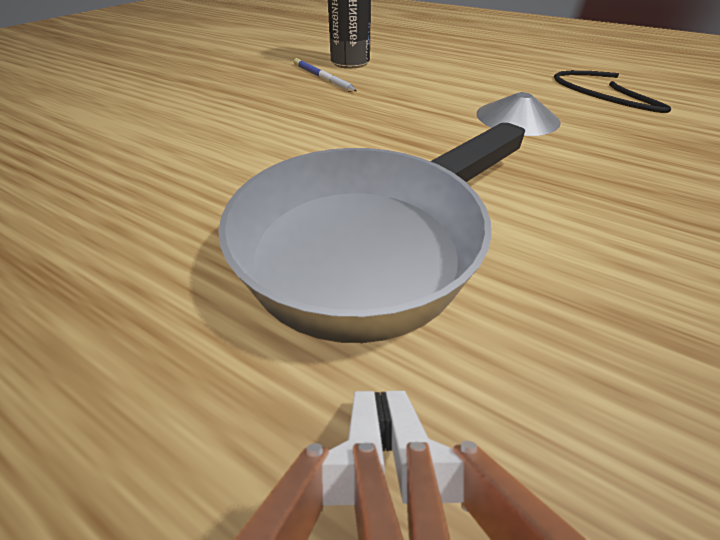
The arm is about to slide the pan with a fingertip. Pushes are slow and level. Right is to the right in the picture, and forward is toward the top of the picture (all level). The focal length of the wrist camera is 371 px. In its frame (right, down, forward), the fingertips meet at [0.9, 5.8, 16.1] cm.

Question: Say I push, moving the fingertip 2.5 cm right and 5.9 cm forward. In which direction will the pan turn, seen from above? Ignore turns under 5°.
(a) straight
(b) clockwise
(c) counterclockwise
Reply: c

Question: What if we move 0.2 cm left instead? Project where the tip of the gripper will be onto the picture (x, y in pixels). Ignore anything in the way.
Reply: [374, 404]

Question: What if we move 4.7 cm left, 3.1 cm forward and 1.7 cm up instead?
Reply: [277, 324]

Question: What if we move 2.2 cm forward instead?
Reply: [378, 359]

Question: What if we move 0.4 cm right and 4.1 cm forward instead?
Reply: [385, 327]

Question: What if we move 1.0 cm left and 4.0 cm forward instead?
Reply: [356, 328]
